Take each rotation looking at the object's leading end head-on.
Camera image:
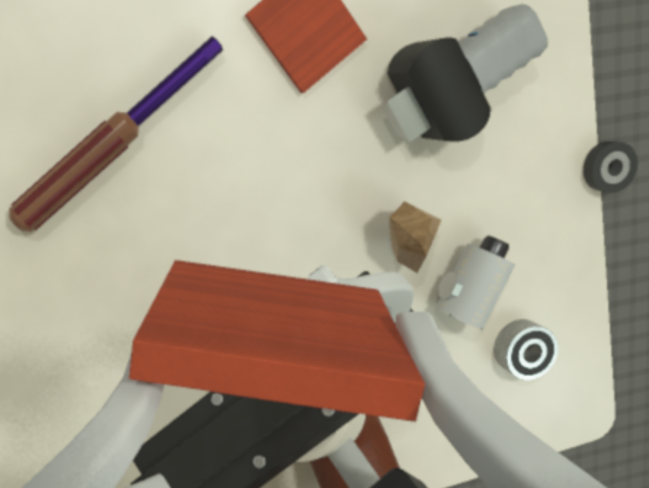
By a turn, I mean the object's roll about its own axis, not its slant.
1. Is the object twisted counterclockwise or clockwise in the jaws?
Counterclockwise
